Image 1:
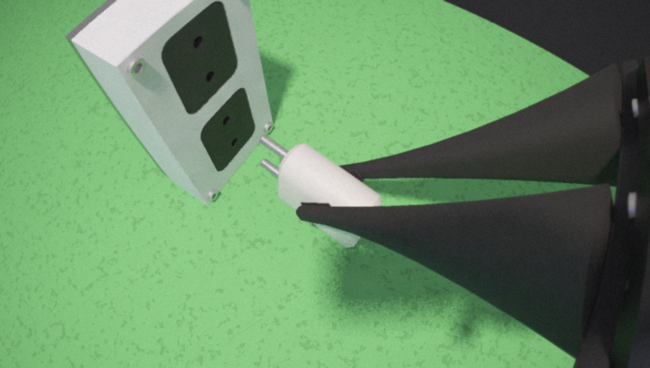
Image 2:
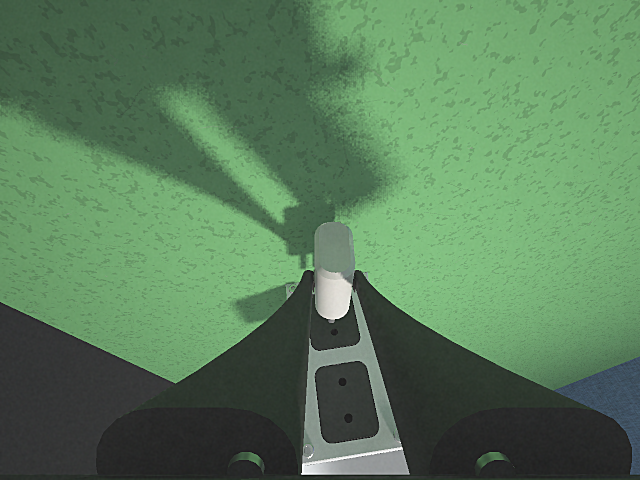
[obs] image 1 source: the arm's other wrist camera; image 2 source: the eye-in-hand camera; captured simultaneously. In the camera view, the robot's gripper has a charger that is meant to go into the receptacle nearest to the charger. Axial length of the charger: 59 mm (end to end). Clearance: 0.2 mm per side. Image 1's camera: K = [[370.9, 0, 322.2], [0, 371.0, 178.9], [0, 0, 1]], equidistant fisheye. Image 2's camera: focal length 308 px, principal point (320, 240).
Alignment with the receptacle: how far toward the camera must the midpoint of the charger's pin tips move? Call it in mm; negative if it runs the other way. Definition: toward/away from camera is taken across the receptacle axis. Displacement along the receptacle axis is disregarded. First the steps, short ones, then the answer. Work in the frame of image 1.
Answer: Image 1: tip at (262, 150), receptacle at (230, 131)
Image 2: tip at (331, 306), receptacle at (332, 318)
Let g be the gap along the axis, d the offset away from image 1's camera, and s the offset downward in image 1
s ≈ 0.0 mm
In image 1 it looks 17.1 mm out along the axis: 0.87 g + 0.5 d = 17.1
In image 2 it looks 7.4 mm out along the axis: 0.38 g + 0.84 d + 0.4 s = 7.4
Solving: g = 19.7 mm, d = -0.1 mm
Final answer: -0.1
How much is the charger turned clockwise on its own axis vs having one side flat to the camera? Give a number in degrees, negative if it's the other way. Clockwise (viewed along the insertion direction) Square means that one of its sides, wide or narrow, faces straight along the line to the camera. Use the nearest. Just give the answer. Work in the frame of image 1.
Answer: 27
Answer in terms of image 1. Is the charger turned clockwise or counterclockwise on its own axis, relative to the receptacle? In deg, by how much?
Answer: Clockwise, 7°
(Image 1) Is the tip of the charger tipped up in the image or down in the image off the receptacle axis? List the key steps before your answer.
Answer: Tip at (262, 150)
30 mm back along its center line: (313, 187)
If it were straight, that would be at (316, 181)
The difference has a component of 6.4 px down in the image
At about 2.28 px/mm, that's 6.4 / 2.28 = 2.8 mm
Its rear end leans asin(2.8 / 30) = 5° that way, so its tip points up in the image
Final answer: Up
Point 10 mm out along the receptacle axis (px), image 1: (246, 141)
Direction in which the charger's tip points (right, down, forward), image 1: [-0.80, -0.57, 0.22]
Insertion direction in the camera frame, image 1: [-0.84, -0.48, 0.24]
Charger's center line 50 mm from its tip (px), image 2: (333, 257)
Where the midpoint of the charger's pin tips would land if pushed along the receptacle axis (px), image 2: (332, 318)
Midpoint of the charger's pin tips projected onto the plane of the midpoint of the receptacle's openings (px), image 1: (230, 131)
